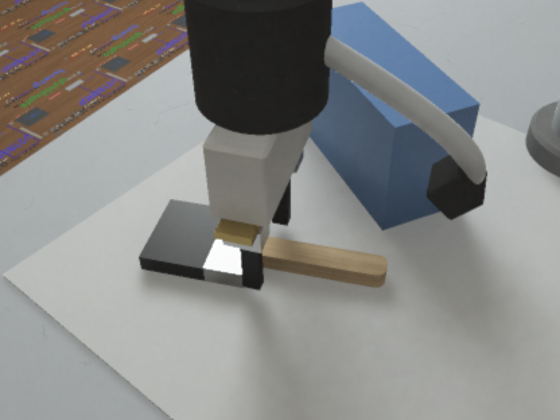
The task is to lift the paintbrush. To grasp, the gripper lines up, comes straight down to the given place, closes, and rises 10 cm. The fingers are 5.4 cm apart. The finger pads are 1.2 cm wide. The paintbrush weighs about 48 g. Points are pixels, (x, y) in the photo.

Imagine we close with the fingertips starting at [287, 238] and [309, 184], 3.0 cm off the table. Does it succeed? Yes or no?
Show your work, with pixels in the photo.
Way in: clear.
Between the pads: nothing. They close 1.8 cm short of it.
Answer: No
